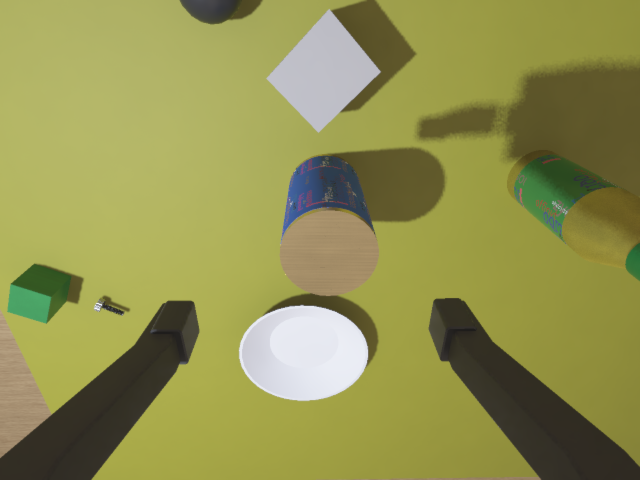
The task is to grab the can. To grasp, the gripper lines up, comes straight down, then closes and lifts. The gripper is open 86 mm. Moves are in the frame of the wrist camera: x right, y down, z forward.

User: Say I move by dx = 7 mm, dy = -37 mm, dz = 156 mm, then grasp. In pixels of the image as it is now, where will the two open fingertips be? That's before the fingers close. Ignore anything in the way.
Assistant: (270, 228) and (382, 228)

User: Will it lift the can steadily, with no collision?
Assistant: Yes

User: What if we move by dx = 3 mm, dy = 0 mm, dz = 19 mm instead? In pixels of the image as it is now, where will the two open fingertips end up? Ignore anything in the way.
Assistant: (218, 307) and (424, 306)
